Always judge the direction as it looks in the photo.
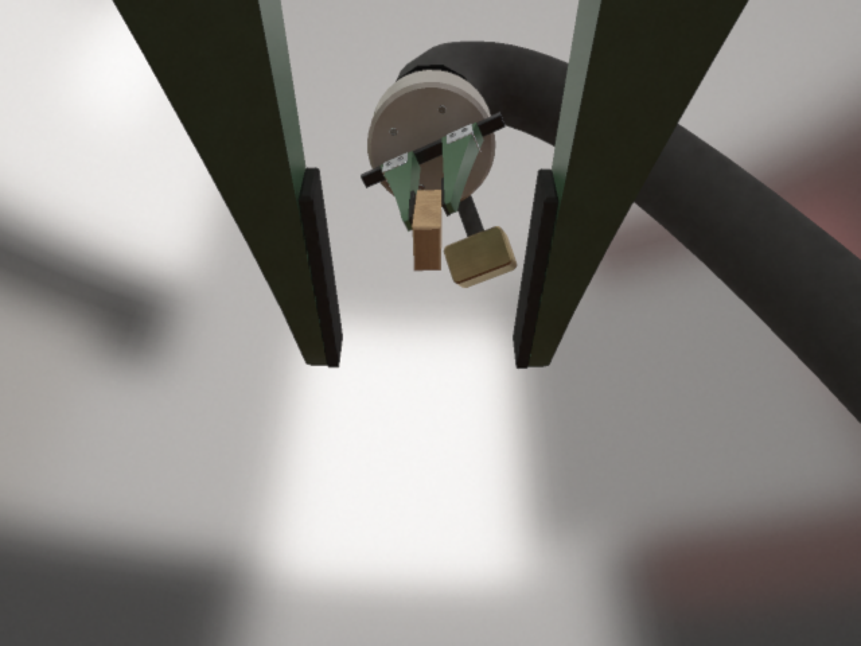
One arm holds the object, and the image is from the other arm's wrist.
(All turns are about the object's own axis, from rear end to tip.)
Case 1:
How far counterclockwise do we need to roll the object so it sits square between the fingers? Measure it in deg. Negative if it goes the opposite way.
23
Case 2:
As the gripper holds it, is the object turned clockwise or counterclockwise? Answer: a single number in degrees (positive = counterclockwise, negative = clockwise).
-23
